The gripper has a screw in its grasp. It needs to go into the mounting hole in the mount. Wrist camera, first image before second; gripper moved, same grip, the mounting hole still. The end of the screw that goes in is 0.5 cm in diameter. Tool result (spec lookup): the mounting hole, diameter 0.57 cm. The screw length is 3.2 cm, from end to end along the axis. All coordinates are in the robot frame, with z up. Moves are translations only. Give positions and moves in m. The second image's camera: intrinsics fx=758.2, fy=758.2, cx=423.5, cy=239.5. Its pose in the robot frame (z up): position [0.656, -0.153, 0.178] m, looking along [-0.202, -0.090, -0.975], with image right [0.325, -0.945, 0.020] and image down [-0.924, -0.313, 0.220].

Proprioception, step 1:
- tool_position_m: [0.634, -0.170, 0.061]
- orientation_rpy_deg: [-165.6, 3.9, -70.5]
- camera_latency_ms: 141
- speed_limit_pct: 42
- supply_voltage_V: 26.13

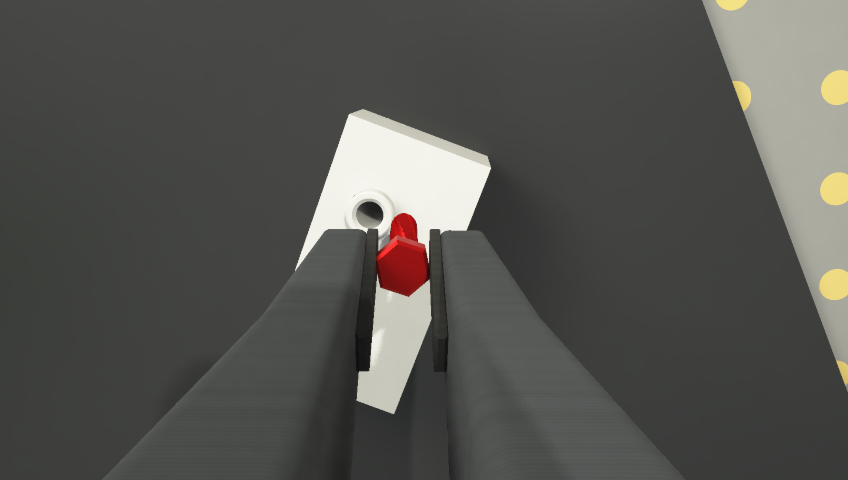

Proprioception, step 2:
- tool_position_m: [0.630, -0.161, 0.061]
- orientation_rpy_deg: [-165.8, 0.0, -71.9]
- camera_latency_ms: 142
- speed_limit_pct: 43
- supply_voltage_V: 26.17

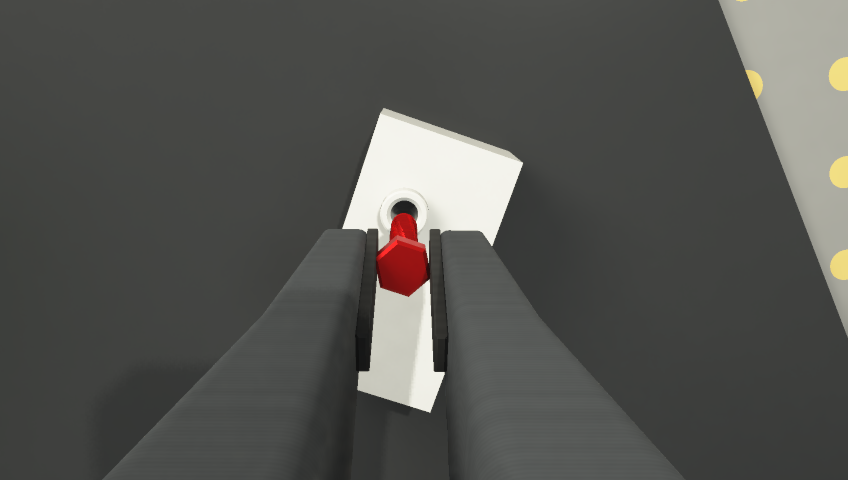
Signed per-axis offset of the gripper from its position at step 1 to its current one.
[-0.004, 0.009, 0.000]

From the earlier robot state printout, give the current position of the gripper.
[0.630, -0.161, 0.061]

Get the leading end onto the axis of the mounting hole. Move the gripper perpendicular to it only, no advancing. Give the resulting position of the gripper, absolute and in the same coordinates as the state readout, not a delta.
[0.630, -0.161, 0.061]
